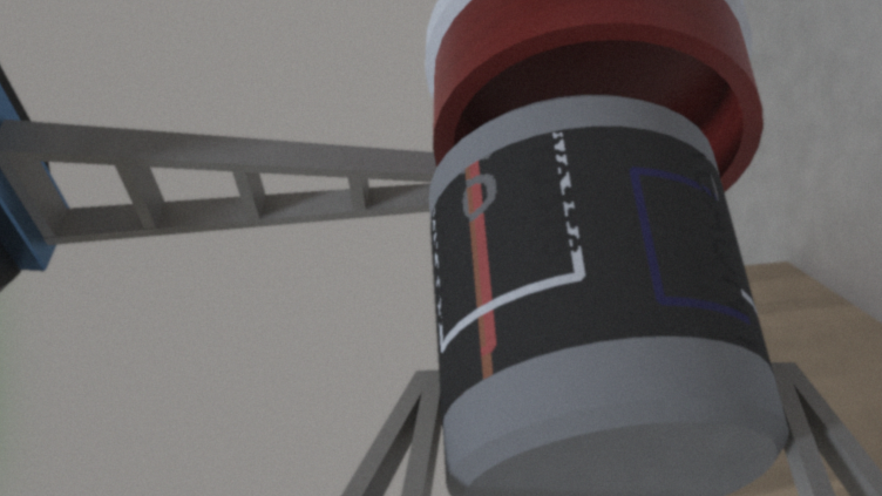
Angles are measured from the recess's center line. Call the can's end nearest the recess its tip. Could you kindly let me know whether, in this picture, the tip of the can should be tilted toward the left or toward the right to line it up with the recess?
The tip should be tilted toward the right.
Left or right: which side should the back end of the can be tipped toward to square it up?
Left
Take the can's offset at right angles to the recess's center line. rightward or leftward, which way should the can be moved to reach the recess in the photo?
rightward
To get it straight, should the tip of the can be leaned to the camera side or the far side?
Lean it 4° to the far side.
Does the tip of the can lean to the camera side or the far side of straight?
It leans to the camera side, by 4°.
